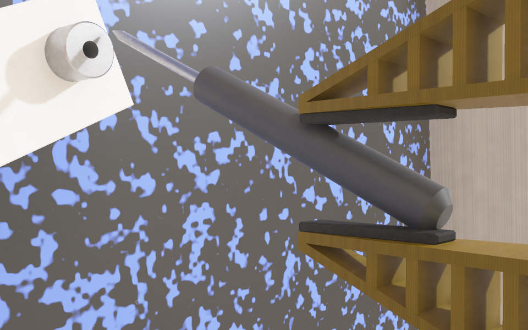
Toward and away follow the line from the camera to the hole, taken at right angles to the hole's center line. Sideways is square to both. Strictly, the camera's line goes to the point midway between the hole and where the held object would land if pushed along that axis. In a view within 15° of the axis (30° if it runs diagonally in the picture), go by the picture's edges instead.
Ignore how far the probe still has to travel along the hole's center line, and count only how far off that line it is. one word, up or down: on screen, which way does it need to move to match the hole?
down

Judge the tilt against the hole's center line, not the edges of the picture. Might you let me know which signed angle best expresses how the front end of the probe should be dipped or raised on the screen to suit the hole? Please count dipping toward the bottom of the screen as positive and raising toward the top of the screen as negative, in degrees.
+24°

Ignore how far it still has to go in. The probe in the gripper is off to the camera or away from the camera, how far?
Away from the camera, 6.7 mm.

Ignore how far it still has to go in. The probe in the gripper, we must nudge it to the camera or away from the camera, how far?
To the camera, 6.7 mm.
